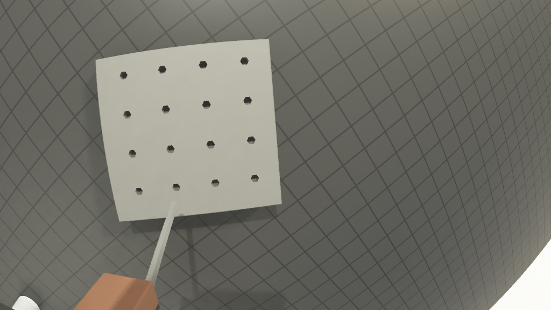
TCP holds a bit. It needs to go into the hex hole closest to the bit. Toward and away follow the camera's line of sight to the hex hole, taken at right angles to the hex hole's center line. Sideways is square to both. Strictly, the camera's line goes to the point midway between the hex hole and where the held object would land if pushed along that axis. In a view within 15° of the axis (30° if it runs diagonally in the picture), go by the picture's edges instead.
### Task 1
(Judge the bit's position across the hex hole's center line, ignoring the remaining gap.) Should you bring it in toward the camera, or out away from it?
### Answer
In toward the camera
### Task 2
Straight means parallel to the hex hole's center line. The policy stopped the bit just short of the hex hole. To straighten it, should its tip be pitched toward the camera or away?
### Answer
Its tip should be pitched away from the camera.
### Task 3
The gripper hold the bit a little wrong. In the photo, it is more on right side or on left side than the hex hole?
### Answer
Right side
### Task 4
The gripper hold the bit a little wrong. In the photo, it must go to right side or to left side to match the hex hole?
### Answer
Left side
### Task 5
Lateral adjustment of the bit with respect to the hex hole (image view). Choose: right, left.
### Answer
Left
